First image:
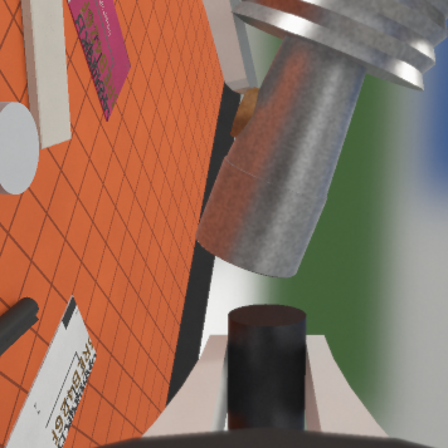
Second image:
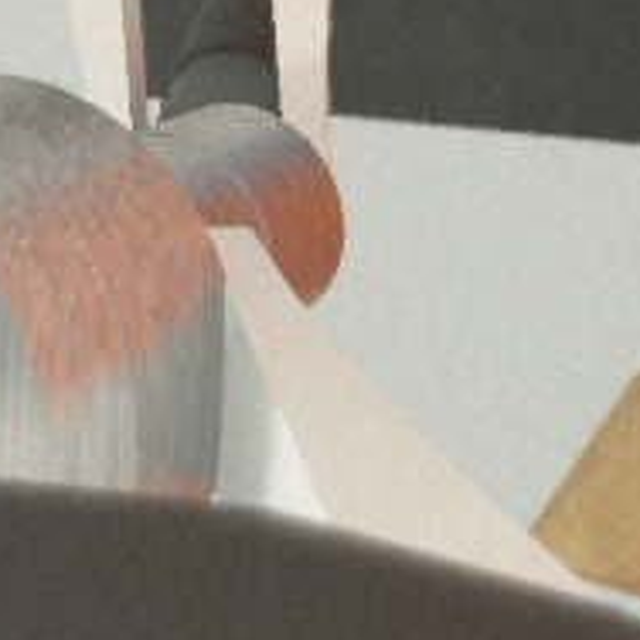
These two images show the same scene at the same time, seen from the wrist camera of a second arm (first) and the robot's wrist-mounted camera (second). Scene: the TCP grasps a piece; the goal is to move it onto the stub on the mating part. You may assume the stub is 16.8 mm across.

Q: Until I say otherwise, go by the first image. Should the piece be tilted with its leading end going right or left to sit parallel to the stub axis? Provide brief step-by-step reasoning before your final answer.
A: Leading end at (245,253)
50 mm back along its center line: (337,23)
If it were straight, that would be at (247,7)
The difference has a component of 89.2 px right
At about 5.06 px/mm, that's 89.2 / 5.06 = 17.6 mm
Its tail end leans asin(17.6 / 50) = 21° that way, so its leading end points left
Answer: Right
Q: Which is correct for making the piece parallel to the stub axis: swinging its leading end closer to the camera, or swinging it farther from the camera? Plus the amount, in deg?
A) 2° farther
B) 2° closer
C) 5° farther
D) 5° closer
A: D
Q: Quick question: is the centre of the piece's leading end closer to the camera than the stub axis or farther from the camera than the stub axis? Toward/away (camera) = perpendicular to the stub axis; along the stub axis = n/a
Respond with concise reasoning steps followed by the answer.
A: The first image: leading end at (245,253), stub at (267,314)
The second image: leading end at (239,214), stub at (206,199)
Let g be the gap along the axis, d the offset away from the first image's camera, and s the offset to the right in the first image
s ≈ -4.6 mm
In the first image it looks 12.4 mm out along the axis: 0.96 g + 0.28 d = 12.4
In the second image it looks 0.4 mm out along the axis: 0.3 g + 0.89 d + 0.34 s = 0.4
Solving: g = 13.6 mm, d = -2.4 mm
Answer: Closer
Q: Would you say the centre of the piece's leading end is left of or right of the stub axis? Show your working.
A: Leading end at (245,253), stub at (267,314)
Gap along the axis ≈ 13.7 mm
Pushed straight on, it lands at (245,317)
Its miss has a component of 22.0 px left
Scale that way ≈ 4.73 px/mm
Offset = 22.0 / 4.73 = 4.7 mm
Answer: Left
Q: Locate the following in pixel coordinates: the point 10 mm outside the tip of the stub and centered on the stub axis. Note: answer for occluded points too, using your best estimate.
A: (267,268)
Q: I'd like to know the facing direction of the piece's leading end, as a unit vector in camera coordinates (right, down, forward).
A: [-0.37, 0.91, 0.17]
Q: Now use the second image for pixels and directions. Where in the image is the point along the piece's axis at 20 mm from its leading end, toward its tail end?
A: (146,260)
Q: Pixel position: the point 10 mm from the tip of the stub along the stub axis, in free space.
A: (198,227)
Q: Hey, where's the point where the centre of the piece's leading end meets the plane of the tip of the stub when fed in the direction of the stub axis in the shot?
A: (247,177)
